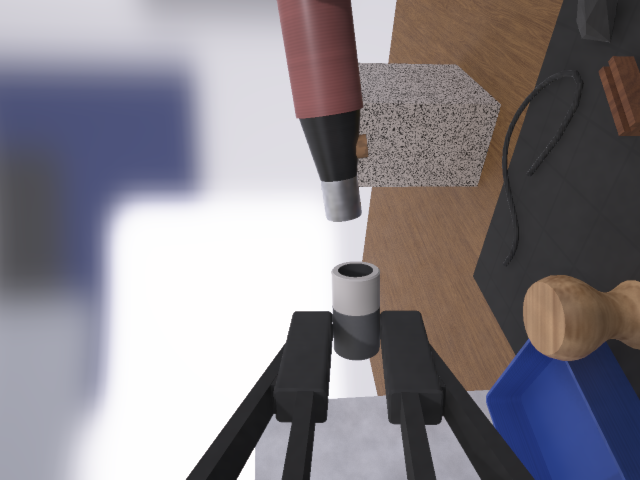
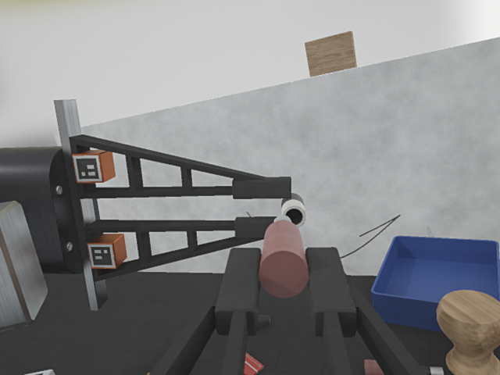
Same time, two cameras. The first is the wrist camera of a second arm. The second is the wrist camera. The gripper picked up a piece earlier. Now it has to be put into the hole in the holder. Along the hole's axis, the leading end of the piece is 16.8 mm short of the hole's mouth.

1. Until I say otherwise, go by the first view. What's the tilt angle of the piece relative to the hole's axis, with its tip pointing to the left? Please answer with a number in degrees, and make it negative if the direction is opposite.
-6
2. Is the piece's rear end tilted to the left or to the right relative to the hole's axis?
Left
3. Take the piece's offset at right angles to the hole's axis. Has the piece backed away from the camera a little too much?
No
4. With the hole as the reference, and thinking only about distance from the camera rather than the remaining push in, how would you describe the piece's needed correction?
Further from the camera
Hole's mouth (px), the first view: (355, 270)
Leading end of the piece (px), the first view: (344, 216)
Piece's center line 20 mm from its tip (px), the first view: (332, 132)
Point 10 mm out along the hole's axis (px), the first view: (355, 234)
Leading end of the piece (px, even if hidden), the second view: (282, 223)
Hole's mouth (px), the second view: (294, 216)
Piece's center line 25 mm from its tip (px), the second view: (282, 238)
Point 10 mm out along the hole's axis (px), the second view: (294, 223)
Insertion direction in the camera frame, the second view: [0.08, -0.25, 0.96]
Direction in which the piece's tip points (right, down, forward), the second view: [0.08, -0.14, 0.99]
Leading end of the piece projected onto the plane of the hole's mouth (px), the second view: (282, 212)
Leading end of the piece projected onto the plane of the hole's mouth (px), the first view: (345, 279)
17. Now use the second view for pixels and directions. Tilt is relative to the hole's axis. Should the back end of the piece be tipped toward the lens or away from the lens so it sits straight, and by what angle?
Away from the lens, 6°
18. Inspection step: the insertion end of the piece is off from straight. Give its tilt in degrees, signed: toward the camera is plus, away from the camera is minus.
-6°
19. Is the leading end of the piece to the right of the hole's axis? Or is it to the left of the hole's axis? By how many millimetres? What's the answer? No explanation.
6.0 mm left
